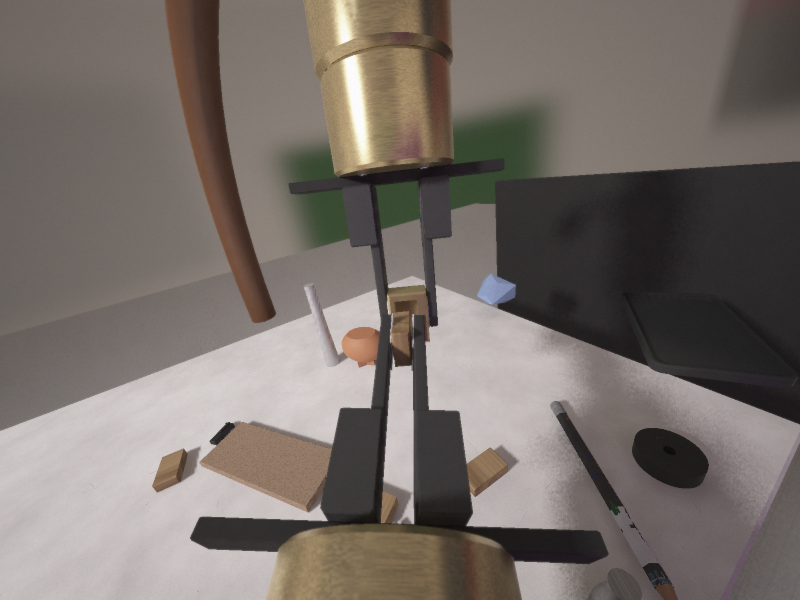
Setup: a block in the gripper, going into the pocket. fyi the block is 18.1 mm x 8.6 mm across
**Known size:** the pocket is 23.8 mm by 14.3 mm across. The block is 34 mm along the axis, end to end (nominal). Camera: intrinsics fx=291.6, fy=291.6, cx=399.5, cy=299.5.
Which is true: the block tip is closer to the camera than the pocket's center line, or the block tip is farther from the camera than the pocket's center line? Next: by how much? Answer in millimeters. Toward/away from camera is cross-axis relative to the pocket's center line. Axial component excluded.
0.4 mm farther
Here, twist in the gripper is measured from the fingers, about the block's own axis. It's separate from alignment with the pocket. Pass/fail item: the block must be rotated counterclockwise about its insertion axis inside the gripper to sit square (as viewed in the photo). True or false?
False
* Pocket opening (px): (407, 318)
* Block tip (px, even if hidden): (403, 325)
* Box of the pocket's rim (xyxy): [394, 299, 419, 336]
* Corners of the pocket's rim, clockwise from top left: (394, 301), (416, 299), (419, 334), (398, 336)
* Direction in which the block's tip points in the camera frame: [0.03, -0.28, 0.96]
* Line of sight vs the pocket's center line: 20°
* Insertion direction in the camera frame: [0.03, -0.28, 0.96]
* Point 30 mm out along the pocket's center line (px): (406, 337)
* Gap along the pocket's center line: 11.7 mm
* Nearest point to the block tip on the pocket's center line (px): (407, 325)
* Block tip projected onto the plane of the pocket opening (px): (403, 319)
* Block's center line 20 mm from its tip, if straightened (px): (402, 339)
